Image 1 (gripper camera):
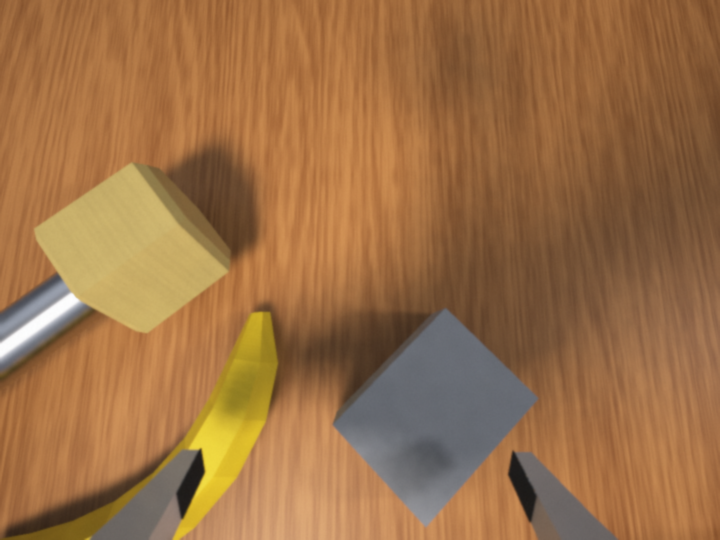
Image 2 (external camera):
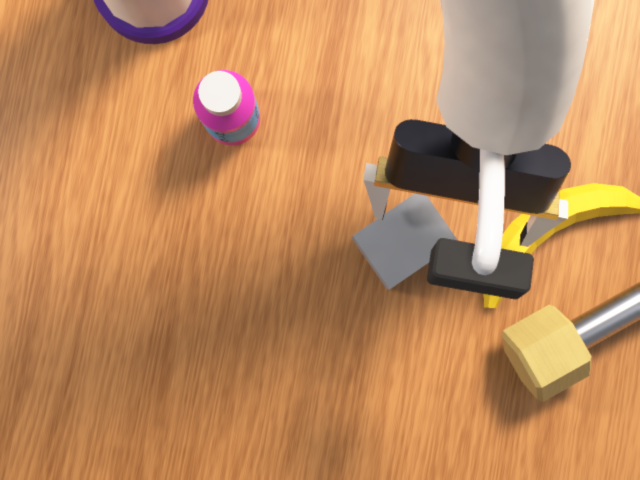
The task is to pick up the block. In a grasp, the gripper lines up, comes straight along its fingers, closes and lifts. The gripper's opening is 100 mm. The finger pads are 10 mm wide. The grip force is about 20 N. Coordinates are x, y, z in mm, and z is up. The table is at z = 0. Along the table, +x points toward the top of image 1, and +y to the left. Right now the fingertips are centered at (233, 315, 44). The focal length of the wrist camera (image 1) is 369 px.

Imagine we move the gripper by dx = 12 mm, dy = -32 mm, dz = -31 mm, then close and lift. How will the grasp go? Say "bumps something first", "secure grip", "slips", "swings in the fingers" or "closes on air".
secure grip

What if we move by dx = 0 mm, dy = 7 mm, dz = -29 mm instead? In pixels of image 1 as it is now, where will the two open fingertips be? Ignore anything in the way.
(216, 438) and (464, 440)

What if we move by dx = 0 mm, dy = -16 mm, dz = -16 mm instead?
(265, 447) and (536, 449)

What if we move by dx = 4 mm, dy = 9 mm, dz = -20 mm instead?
(202, 432) and (463, 434)

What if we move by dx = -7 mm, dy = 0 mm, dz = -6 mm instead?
(209, 478) and (504, 480)
